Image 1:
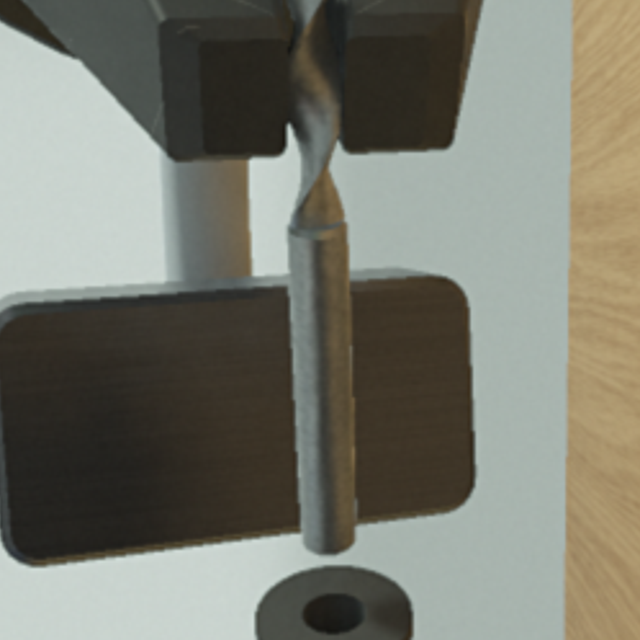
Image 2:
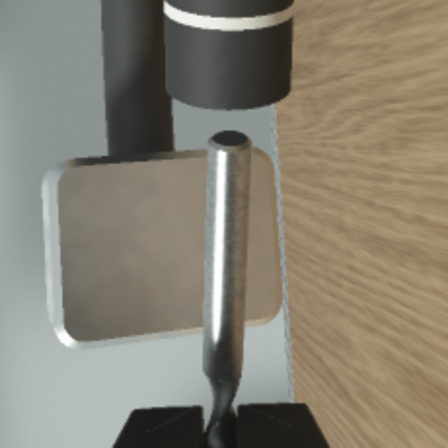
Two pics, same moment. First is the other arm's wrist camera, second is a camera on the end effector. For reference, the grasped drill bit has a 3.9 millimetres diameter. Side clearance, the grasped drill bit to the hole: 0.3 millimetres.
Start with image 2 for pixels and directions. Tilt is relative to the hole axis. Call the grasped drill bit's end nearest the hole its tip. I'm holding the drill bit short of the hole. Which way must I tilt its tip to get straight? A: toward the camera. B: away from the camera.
B

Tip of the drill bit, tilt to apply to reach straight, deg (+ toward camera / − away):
-2°

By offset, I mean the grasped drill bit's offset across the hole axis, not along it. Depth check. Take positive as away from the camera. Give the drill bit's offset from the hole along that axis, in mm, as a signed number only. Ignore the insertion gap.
-3.5

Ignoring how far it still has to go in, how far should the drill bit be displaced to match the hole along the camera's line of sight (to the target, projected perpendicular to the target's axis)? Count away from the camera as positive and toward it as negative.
+3.5 mm

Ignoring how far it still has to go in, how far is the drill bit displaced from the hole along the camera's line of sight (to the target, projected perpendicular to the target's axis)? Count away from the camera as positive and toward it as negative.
-3.5 mm
